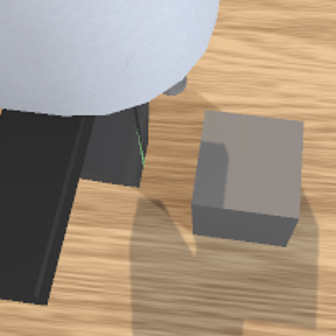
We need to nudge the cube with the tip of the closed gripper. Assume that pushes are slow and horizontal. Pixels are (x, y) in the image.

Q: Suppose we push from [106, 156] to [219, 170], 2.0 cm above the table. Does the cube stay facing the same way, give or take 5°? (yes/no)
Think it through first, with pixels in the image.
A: In the image, it goes mostly right.
The center of mass is at [246, 179]. Projected to the push's height, it's at [247, 172].
The push's line passes through the center of mass.
Pushing right, through the center of mass, slides it with almost no turn.
Answer: yes
